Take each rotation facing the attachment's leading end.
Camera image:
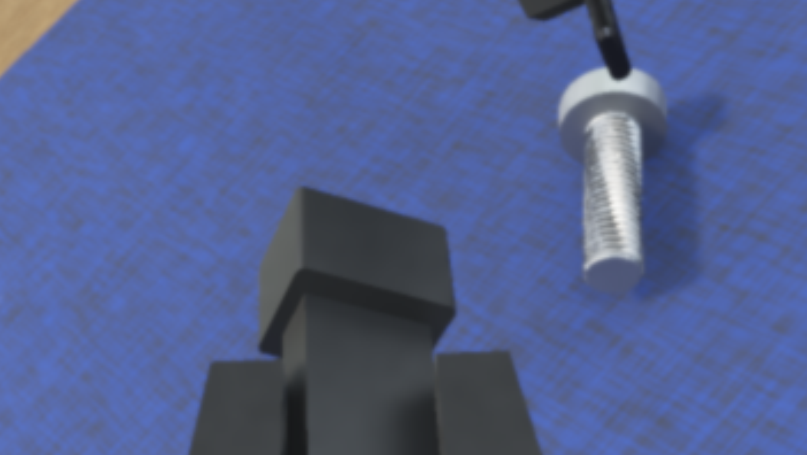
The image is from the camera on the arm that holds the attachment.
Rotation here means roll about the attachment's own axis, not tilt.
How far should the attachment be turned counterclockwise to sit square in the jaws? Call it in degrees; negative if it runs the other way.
-24
